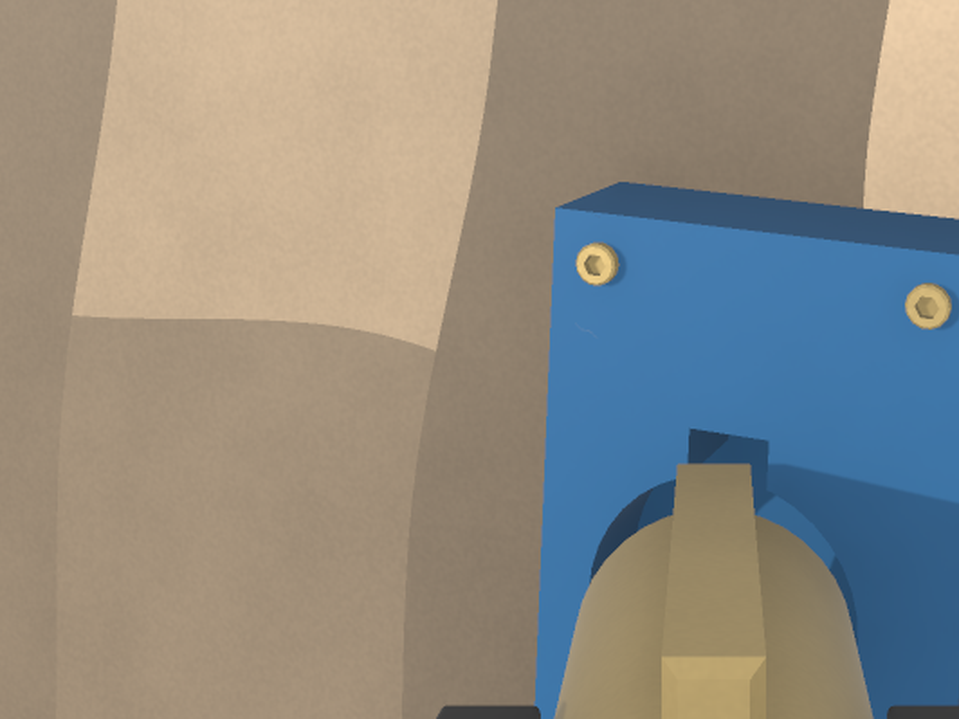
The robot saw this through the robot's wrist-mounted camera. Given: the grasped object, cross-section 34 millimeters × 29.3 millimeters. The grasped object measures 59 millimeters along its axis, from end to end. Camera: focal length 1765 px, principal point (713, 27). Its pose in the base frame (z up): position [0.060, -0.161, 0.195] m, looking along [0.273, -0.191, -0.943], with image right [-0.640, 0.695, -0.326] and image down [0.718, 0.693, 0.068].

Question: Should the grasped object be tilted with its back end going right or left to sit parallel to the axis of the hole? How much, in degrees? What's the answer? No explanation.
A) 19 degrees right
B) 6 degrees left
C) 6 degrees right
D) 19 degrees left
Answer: D

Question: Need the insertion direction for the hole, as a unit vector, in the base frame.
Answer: [0.00, 0.00, -1.00]

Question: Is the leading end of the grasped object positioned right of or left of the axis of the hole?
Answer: right

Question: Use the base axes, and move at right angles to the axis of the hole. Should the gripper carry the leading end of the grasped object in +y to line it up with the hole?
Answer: no

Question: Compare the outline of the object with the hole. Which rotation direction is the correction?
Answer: Clockwise

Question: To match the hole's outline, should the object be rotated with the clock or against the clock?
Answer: with

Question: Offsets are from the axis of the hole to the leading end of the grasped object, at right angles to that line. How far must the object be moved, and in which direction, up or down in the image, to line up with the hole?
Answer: 1.2 mm up

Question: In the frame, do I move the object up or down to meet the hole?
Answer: up

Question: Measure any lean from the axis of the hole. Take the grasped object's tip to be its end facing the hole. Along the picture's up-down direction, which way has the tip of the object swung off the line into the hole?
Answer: Downward

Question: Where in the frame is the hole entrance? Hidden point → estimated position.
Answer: (719, 615)

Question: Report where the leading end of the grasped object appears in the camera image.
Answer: (713, 644)

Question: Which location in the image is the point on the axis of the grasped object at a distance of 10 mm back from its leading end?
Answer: (713, 679)

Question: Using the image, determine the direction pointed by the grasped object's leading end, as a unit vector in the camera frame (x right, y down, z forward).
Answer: [0.00, 0.00, 1.00]

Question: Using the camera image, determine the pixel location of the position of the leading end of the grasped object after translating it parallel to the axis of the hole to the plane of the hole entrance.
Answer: (727, 627)
